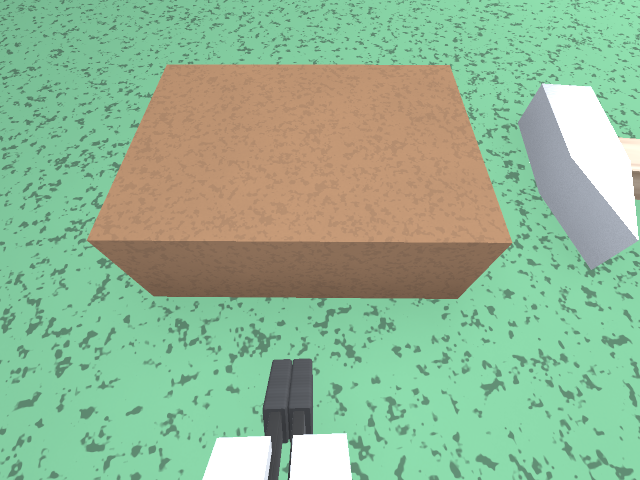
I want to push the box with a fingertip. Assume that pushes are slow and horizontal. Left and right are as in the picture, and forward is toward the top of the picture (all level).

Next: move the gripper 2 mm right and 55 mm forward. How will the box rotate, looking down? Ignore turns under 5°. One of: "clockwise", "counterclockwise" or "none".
none

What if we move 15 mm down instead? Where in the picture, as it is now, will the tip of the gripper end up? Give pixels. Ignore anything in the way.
(295, 380)

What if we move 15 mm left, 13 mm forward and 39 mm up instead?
(230, 304)

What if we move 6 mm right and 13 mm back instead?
(310, 413)

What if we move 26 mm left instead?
(221, 374)
